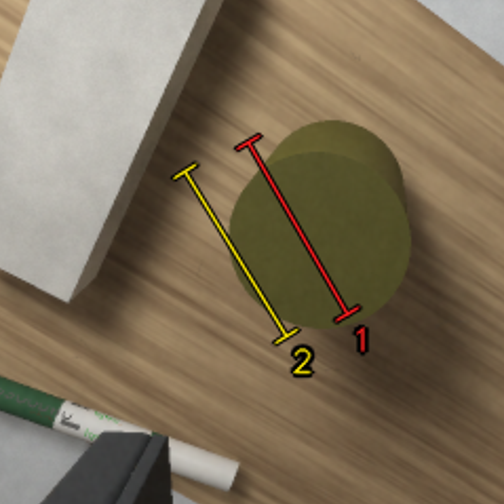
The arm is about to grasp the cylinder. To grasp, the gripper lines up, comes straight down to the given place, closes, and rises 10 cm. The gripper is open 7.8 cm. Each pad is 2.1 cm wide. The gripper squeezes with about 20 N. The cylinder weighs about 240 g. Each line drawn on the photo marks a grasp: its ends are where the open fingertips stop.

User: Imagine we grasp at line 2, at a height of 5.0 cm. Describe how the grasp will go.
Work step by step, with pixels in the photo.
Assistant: Open fingertips: (184, 171) and (286, 336)
Way in: clear.
The fingers overlap it by 3.2 cm from their tips.
They meet a corner or a slope.
That's too steep for friction to hold.
Answer: It slips out as the fingers close.
